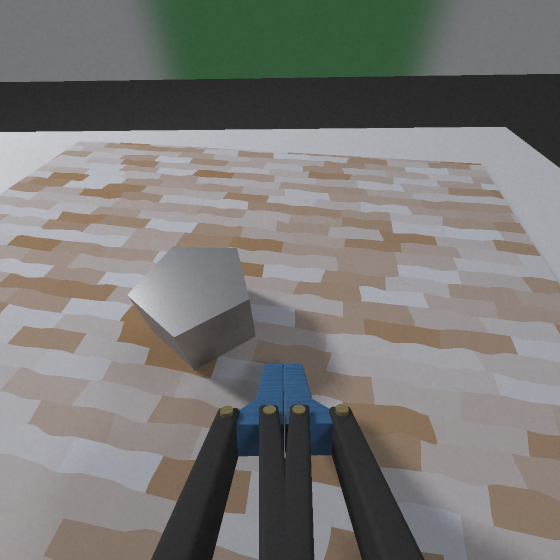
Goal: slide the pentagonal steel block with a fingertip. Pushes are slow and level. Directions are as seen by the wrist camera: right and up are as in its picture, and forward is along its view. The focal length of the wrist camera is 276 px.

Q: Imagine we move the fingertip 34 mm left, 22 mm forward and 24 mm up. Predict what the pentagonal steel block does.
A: It slides along with almost no turn.

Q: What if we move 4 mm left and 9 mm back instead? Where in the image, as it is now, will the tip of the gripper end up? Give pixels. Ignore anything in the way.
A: (274, 382)

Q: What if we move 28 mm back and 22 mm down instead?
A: (284, 458)
